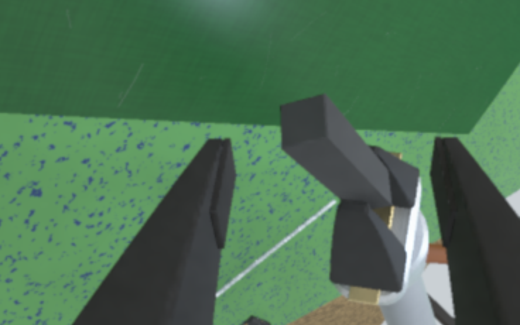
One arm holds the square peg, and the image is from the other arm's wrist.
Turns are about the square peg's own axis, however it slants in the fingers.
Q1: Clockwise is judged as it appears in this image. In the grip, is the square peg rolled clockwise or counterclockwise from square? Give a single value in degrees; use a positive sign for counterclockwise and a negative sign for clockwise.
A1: +16
